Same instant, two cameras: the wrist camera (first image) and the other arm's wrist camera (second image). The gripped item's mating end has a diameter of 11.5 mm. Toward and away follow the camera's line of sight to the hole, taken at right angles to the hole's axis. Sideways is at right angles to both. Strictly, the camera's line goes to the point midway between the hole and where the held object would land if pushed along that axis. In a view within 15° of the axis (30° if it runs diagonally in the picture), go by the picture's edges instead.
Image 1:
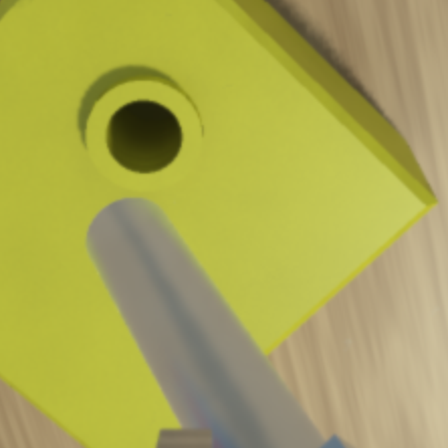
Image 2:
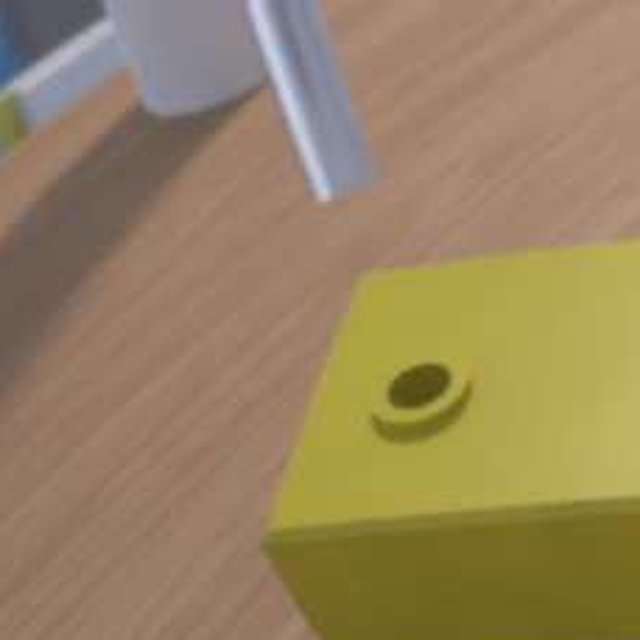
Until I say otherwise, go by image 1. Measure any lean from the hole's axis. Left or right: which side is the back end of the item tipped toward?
Right

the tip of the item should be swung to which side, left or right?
right

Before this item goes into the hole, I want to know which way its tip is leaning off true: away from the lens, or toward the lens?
Toward the lens
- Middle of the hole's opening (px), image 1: (144, 137)
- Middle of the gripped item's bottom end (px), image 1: (128, 237)
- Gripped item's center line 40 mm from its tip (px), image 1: (237, 413)
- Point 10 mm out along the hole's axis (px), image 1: (140, 156)
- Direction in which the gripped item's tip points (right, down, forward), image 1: [-0.33, -0.42, 0.85]
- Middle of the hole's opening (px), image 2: (418, 385)
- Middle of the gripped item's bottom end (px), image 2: (344, 188)
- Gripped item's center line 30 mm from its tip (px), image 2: (284, 18)
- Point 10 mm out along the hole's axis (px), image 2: (403, 344)
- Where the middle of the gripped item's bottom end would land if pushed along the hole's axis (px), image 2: (418, 385)
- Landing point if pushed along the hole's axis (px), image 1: (144, 136)
